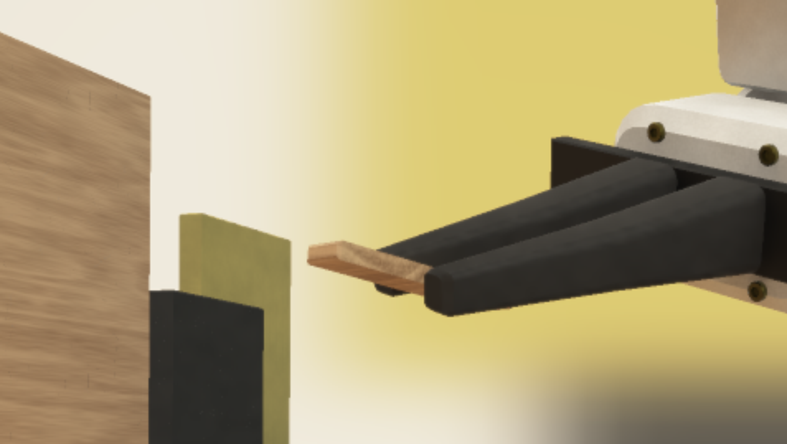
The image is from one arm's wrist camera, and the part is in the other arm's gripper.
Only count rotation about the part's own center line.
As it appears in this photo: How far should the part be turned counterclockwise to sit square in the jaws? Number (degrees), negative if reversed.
-17
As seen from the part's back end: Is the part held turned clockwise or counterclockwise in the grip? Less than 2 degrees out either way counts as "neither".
Clockwise
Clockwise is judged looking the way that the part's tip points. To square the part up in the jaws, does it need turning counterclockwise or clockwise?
Counterclockwise
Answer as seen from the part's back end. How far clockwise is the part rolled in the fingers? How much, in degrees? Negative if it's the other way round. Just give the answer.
17
